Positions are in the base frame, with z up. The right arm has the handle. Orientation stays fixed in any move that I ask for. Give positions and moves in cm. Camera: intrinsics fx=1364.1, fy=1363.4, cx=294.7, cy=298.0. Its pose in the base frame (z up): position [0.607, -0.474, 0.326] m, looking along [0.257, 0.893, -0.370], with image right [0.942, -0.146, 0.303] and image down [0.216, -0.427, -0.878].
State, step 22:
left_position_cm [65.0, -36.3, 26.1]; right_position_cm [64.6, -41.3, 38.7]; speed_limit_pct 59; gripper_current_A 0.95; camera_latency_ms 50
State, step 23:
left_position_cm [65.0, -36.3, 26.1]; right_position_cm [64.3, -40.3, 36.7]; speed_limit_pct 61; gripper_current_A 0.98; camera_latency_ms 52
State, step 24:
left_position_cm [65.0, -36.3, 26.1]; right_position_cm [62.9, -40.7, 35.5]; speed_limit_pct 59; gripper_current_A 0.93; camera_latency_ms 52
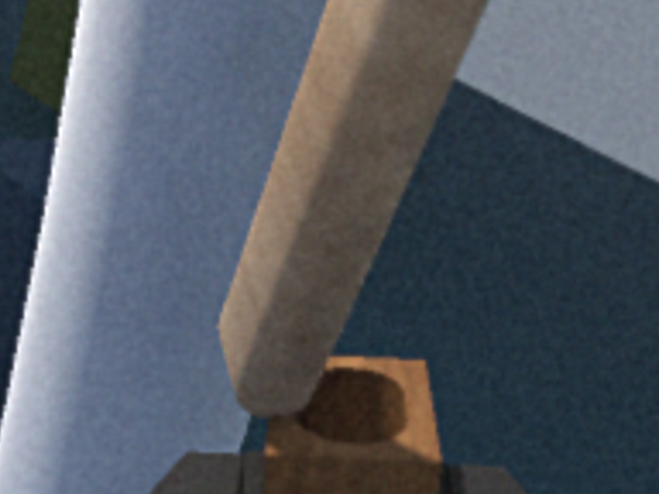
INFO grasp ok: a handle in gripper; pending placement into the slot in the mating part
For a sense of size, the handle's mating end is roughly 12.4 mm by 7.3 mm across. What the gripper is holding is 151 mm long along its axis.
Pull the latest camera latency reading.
52 ms
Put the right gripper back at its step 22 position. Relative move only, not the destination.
[1.7, -0.6, 3.2]
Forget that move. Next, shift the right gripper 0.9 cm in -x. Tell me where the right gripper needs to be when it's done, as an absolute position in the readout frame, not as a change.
[62.0, -40.7, 35.5]
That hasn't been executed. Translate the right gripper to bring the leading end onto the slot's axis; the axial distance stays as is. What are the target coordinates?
[63.7, -40.8, 35.7]
